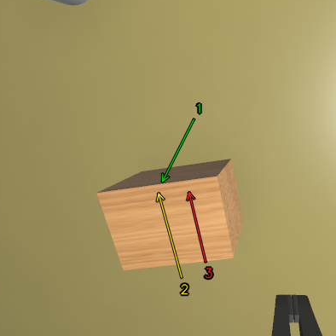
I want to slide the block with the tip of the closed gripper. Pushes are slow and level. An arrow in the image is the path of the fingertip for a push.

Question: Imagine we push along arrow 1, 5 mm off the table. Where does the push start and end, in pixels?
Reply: From (193, 119) to (162, 181)

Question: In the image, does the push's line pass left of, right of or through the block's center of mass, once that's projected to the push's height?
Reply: Left of it

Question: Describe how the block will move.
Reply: It slides, and turns counterclockwise by about 25° (seen from above).
